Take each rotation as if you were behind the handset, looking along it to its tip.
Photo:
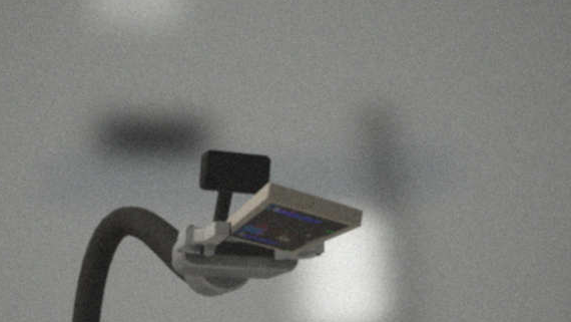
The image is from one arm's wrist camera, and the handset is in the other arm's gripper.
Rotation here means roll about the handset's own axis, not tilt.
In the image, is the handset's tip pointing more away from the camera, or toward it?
Toward

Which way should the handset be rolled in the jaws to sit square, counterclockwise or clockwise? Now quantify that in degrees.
11 degrees clockwise
